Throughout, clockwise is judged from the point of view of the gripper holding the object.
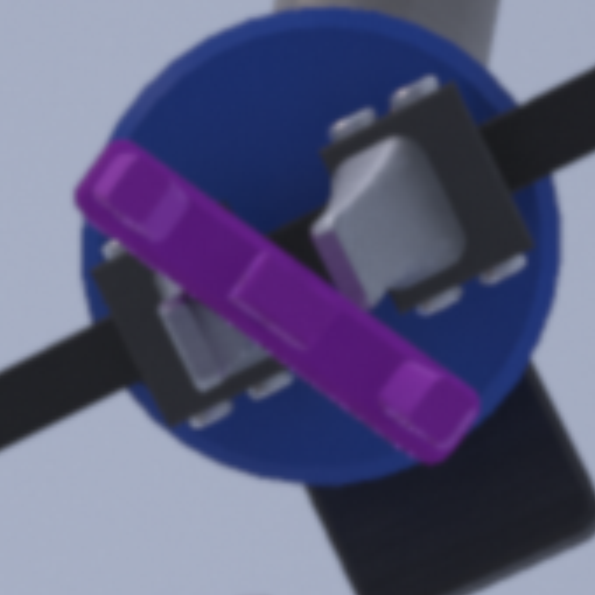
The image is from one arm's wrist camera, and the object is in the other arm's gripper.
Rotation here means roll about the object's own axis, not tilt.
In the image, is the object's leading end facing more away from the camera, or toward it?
toward
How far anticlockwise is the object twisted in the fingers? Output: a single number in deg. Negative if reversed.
-27
